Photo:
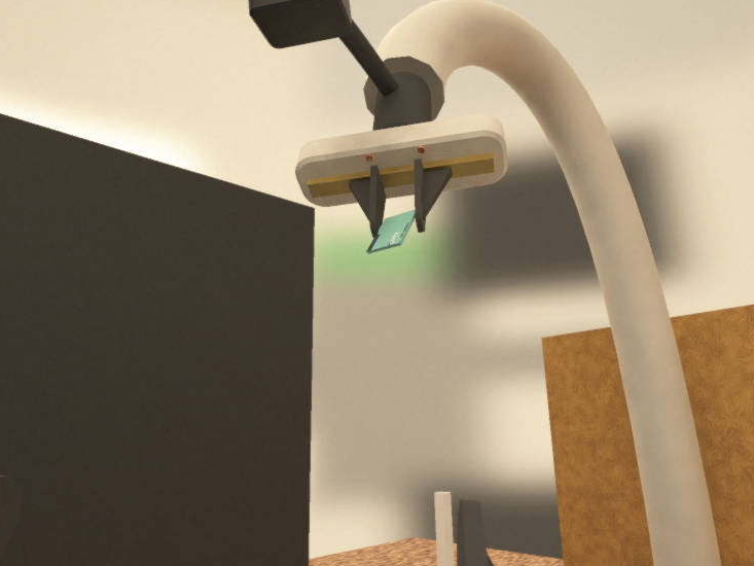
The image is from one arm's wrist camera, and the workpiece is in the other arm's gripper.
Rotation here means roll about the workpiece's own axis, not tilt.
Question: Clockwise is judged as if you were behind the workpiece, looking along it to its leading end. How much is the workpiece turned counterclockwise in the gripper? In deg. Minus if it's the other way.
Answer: -20.4
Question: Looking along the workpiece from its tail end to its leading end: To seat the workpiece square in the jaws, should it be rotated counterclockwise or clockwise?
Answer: Counterclockwise
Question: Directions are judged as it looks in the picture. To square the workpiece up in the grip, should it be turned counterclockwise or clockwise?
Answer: Clockwise
